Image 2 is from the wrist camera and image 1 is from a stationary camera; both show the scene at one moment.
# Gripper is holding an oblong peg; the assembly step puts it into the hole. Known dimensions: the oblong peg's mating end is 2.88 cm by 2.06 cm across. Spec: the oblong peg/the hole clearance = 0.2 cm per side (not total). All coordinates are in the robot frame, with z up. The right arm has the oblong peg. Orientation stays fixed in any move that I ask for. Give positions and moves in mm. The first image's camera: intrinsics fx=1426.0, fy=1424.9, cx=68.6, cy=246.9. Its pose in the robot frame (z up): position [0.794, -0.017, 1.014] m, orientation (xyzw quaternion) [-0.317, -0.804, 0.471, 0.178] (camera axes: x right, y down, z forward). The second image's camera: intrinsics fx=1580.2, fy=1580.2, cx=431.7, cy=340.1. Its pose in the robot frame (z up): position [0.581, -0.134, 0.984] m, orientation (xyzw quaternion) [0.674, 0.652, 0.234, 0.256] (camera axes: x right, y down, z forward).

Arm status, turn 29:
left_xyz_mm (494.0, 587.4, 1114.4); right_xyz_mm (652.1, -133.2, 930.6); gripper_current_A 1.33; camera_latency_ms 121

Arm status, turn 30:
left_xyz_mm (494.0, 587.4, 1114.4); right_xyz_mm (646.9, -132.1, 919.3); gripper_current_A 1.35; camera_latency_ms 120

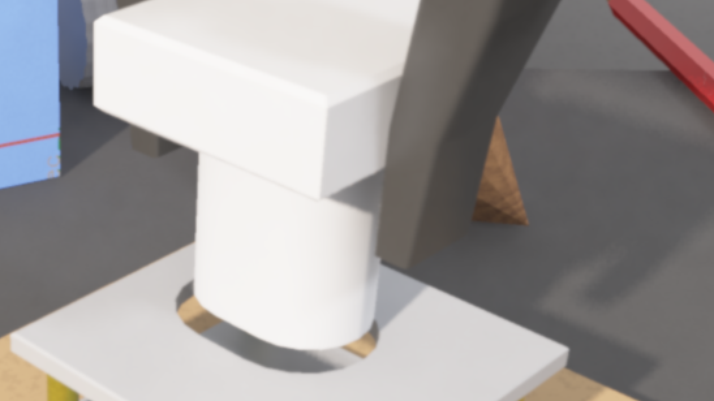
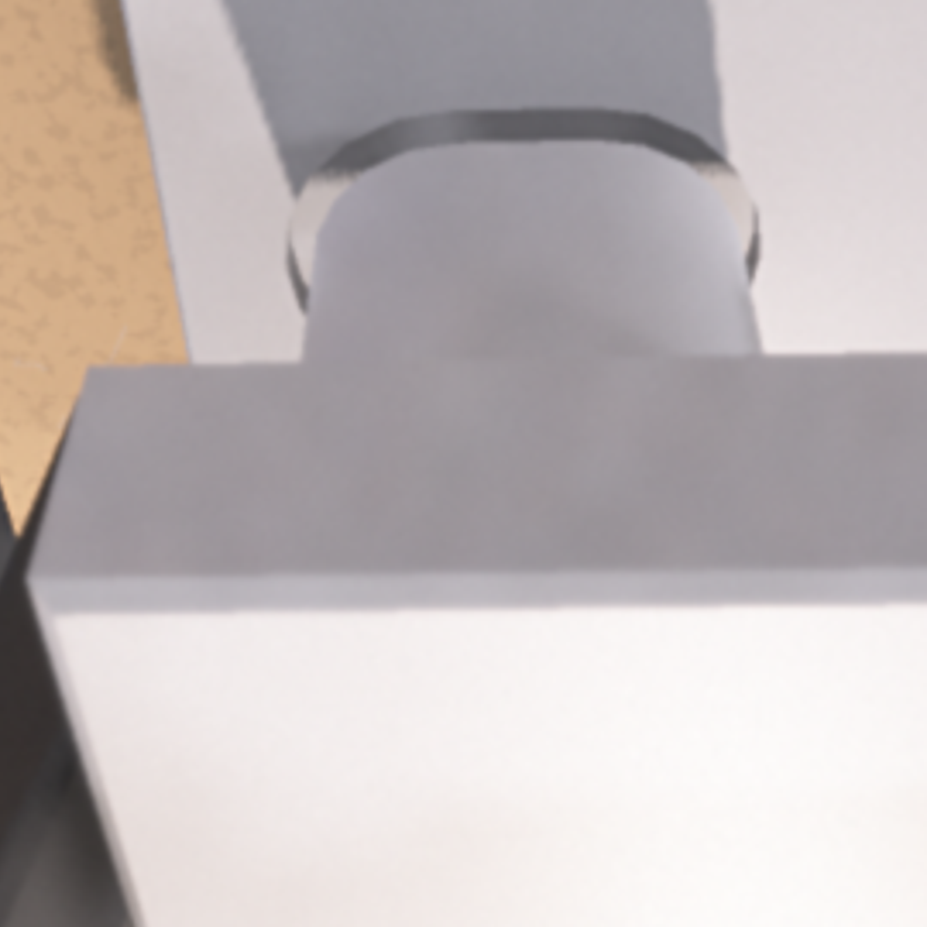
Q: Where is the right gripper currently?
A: (646.9, -132.1, 919.3)
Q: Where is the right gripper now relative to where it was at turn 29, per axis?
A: (-5.2, 1.1, -11.3)
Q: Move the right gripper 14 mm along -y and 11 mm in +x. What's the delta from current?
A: (11.0, -14.0, 0.0)
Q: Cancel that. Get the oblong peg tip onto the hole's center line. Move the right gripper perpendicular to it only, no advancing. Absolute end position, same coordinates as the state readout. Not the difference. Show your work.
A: Now at (646.9, -132.1, 919.3)
Move by (1.1, -0.2, 0.0)
x: 646.9 + 1.1 = 648.0
y: -132.1 - 0.2 = -132.3
z: 919.3 + 0.0 = 919.3
Final answer: (648.0, -132.3, 919.3)
